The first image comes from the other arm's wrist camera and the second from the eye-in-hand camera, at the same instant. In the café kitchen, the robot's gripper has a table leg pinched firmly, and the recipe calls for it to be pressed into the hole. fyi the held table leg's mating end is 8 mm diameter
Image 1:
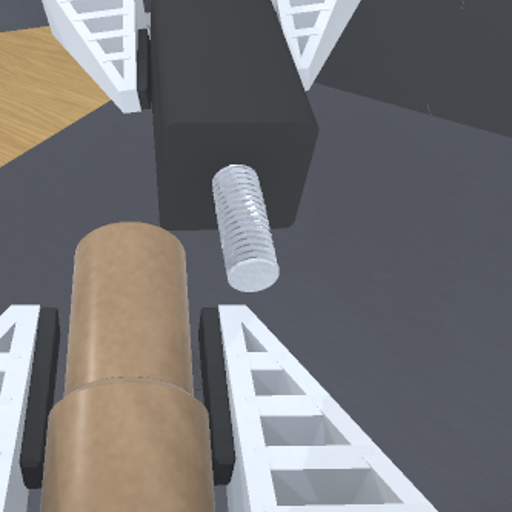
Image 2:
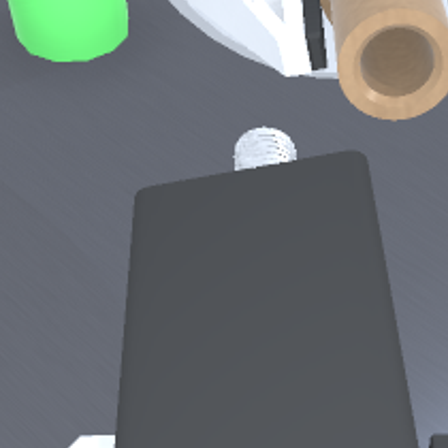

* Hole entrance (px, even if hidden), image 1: (130, 258)
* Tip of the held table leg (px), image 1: (253, 277)
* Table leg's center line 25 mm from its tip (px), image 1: (231, 163)
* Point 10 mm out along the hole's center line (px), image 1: (130, 204)
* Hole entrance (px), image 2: (398, 66)
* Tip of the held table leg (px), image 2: (264, 152)
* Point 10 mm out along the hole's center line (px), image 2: (406, 108)
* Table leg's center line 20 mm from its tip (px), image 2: (271, 253)
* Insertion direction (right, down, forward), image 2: [-0.05, -0.68, 0.73]
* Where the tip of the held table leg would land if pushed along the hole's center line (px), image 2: (264, 141)
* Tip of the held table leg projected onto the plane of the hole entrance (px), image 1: (255, 290)
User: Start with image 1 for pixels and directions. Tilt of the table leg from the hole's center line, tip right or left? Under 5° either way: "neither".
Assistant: neither
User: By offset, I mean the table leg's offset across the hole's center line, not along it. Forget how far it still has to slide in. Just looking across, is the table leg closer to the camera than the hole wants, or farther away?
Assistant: farther away
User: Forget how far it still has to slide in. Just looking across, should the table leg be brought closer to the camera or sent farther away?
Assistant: closer
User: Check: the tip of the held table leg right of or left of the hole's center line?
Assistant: Right
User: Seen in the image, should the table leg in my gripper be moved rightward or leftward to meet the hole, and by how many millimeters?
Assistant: Leftward, 17.2 mm
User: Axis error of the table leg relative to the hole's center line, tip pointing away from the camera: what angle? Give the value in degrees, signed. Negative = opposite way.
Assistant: -1
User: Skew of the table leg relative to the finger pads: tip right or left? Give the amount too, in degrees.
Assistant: 3° right
